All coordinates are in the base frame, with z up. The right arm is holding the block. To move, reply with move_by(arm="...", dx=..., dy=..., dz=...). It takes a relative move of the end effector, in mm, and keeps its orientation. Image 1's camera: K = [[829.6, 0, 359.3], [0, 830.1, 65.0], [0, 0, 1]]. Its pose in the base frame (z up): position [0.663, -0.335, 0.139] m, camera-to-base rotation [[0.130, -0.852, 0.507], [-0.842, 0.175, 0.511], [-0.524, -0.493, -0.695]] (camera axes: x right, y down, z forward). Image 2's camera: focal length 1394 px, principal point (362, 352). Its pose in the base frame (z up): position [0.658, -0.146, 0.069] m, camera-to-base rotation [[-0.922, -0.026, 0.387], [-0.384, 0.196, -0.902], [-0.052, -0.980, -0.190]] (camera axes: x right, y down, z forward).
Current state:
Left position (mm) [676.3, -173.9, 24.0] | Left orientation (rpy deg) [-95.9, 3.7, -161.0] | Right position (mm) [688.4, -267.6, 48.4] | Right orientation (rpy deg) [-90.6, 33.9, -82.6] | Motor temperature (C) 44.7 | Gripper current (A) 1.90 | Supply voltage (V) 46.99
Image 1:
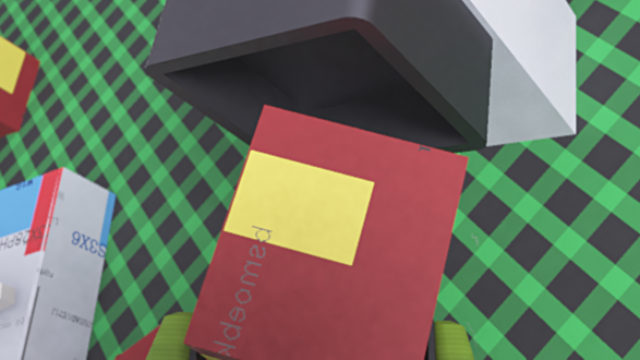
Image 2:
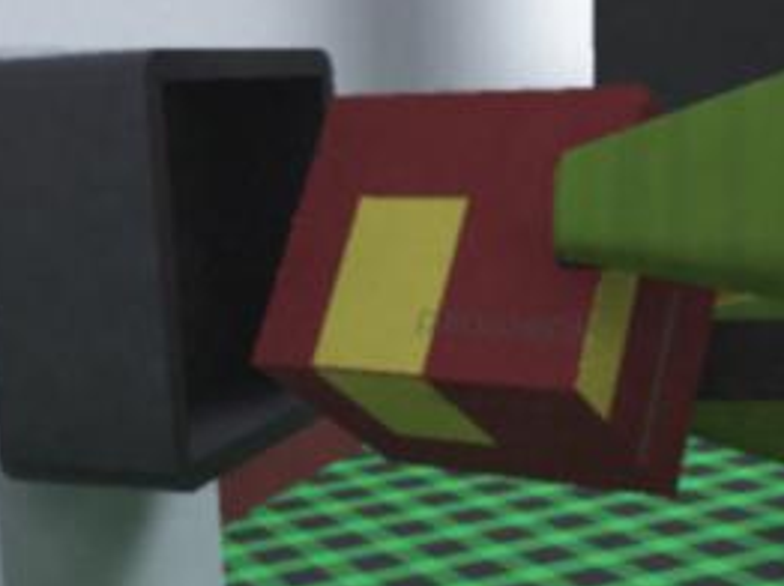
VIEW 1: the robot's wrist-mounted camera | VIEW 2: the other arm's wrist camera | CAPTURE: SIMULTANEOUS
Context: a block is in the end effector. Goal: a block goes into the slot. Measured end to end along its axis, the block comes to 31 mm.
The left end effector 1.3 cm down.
move_by(arm="left", dx=0.0, dy=0.0, dz=-13.0)
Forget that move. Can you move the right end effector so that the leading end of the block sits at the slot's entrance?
move_by(arm="right", dx=7.6, dy=6.1, dz=4.4)
